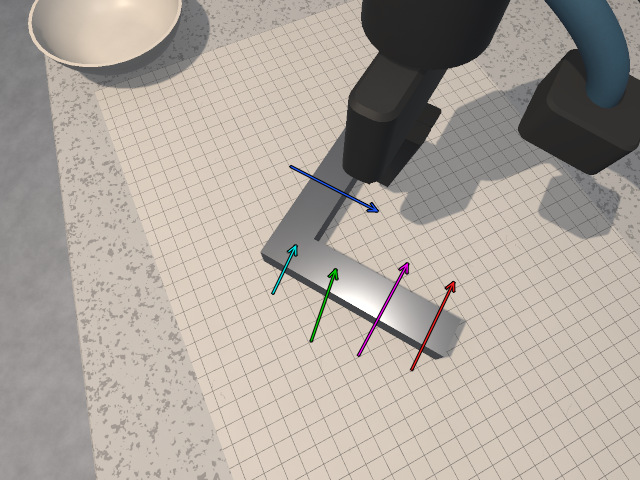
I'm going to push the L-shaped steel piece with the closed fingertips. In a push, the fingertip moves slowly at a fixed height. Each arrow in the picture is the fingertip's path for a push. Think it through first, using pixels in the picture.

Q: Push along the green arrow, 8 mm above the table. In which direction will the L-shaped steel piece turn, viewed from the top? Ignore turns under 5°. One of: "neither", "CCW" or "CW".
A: Center of mass: (347, 230)
Path: (311, 341) to (335, 270)
Looking along the push, its line passes 1 mm right of the center of mass.
That leaves almost no lever to turn it.
Answer: neither
